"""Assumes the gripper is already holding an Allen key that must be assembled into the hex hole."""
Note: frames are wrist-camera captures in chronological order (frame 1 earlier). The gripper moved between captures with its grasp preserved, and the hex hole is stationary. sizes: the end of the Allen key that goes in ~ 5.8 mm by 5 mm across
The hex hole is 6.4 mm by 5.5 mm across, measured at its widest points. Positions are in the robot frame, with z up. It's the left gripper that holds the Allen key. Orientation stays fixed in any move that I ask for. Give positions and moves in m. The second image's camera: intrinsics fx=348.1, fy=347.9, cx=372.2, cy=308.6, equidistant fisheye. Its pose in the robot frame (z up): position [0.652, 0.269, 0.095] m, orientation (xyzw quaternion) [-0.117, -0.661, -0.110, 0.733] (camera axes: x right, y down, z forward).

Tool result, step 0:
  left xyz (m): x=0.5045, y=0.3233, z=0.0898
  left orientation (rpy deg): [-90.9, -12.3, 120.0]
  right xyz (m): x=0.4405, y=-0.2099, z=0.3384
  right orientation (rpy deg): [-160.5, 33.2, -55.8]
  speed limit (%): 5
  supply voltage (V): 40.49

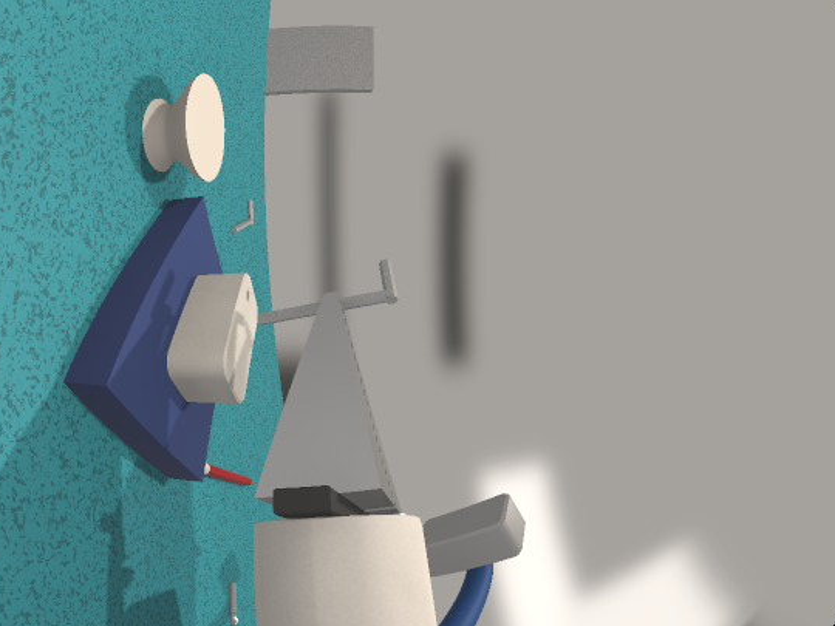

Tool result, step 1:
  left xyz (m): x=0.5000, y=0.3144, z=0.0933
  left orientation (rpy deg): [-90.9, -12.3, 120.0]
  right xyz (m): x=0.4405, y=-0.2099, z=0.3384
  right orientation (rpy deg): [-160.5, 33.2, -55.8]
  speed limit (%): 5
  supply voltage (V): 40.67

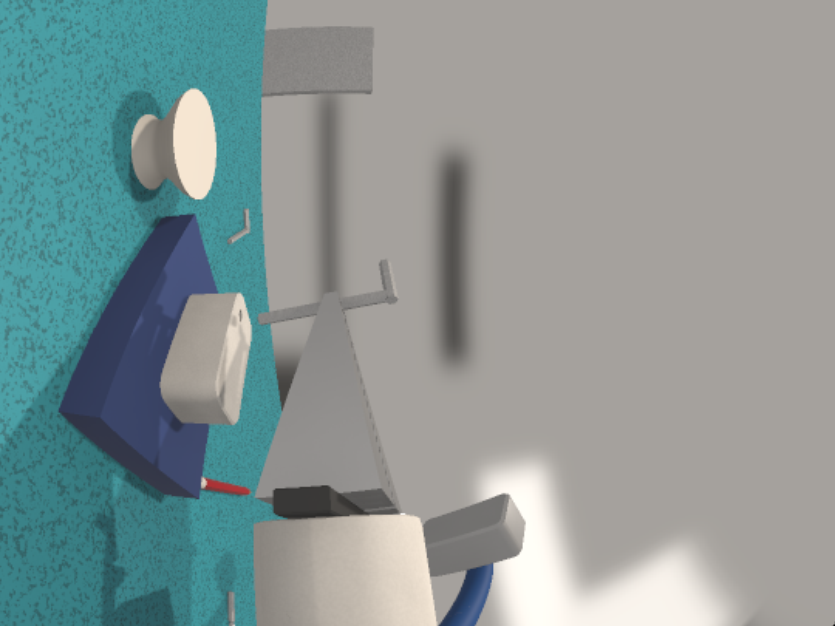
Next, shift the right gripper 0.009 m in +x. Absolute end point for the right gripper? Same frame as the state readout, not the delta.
x=0.4495, y=-0.2099, z=0.3384
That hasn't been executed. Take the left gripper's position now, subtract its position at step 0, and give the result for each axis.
x=-0.0045, y=-0.0089, z=0.0035
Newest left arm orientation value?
[-90.9, -12.3, 120.0]
